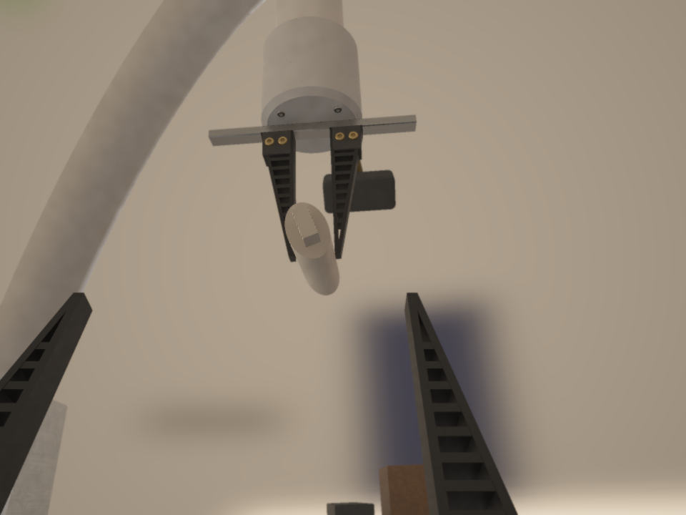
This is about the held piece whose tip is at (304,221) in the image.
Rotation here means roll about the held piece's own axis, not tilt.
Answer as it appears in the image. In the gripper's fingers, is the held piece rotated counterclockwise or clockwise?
counterclockwise
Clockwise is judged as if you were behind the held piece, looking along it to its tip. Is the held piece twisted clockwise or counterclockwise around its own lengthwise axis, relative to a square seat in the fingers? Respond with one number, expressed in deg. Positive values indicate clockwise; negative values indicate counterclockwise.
20
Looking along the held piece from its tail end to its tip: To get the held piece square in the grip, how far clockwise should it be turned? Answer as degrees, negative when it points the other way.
-20
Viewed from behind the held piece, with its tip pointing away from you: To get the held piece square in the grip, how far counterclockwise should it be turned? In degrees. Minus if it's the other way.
20
